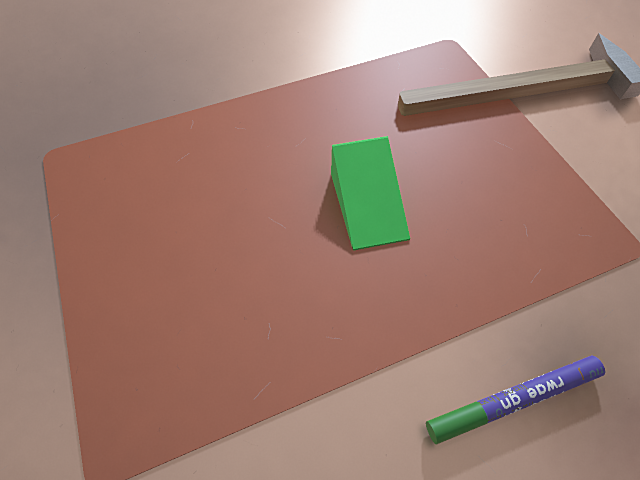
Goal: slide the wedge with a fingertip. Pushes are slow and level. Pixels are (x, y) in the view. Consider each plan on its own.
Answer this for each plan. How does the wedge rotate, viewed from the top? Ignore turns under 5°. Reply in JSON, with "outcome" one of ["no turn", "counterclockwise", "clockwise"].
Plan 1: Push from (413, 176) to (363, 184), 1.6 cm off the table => {"outcome": "no turn"}
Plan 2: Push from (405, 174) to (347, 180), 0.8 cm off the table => {"outcome": "counterclockwise"}
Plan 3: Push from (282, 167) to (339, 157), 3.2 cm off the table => {"outcome": "clockwise"}
